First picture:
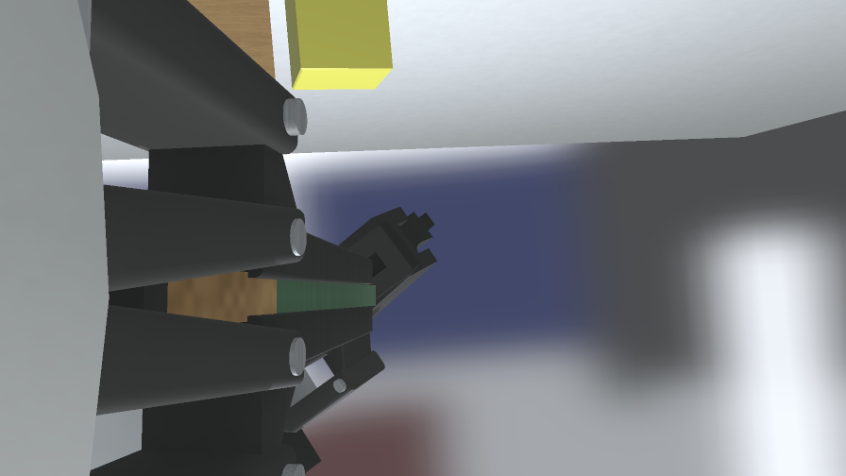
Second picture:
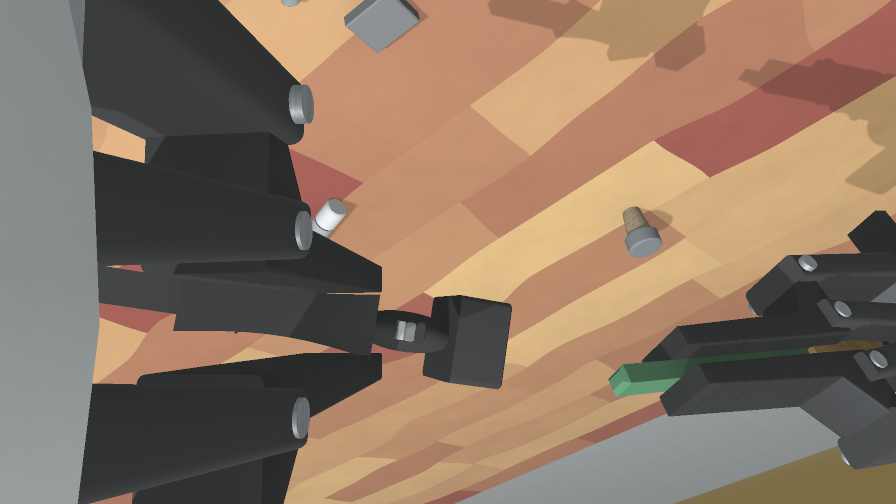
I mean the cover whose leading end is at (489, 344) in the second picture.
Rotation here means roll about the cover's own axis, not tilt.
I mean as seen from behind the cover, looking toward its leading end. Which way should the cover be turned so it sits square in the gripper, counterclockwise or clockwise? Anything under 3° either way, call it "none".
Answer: none
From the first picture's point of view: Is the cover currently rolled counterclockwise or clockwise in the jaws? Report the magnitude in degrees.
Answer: 1° counterclockwise
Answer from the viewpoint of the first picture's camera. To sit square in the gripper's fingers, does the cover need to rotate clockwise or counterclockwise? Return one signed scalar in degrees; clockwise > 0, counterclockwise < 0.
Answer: 1
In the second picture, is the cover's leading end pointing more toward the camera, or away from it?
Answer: away
